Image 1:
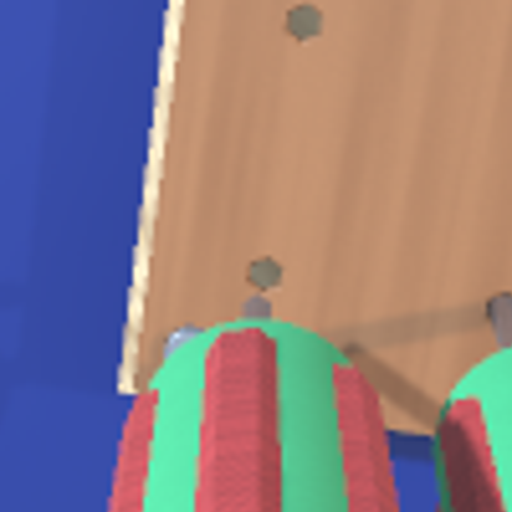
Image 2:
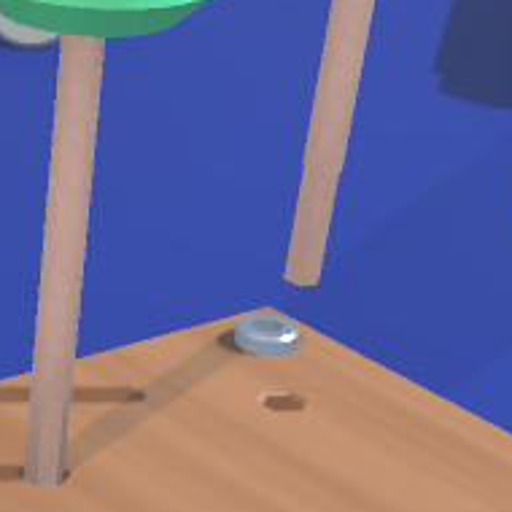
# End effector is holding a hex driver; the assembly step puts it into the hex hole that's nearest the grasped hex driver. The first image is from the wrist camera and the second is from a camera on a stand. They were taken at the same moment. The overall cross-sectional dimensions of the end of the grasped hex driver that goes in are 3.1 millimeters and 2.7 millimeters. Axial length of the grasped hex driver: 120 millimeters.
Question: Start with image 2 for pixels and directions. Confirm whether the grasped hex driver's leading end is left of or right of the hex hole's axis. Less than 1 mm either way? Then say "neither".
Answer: neither

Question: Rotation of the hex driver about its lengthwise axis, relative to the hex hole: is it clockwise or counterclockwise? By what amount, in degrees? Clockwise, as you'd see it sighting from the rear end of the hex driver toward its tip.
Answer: Unclear from this view: somewhere between 1.0° clockwise and 32.0° counterclockwise. A closer look or another angle would help.

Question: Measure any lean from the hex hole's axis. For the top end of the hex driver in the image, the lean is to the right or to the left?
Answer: right

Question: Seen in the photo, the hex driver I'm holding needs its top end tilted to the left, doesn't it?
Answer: Yes

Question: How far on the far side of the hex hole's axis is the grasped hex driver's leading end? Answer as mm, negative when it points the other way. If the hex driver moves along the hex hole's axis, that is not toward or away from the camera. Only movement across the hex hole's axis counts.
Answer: 1

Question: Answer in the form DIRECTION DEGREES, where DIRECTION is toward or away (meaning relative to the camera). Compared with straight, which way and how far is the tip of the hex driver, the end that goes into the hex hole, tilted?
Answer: away 2.4

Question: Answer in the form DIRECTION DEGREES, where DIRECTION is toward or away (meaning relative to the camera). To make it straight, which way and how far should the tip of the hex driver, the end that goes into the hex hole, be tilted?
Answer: toward 2.4

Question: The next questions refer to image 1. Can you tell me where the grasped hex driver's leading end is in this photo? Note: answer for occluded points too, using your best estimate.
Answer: (257, 309)

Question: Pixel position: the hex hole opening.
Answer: (265, 276)

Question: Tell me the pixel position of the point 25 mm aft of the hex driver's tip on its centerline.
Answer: (257, 375)

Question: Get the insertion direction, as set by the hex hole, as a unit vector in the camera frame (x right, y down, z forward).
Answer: [0.02, -0.43, 0.90]

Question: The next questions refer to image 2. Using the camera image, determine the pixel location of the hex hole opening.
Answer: (282, 400)

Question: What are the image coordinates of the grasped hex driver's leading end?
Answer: (301, 279)

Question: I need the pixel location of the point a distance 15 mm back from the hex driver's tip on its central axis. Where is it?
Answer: (333, 107)

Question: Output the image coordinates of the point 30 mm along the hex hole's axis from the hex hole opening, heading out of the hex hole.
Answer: (328, 51)

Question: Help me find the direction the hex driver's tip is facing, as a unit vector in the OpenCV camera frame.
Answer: [-0.08, 0.87, 0.49]

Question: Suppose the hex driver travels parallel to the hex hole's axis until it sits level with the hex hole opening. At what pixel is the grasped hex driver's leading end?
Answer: (285, 396)

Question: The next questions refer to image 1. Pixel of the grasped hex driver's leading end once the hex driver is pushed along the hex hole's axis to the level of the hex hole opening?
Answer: (258, 278)
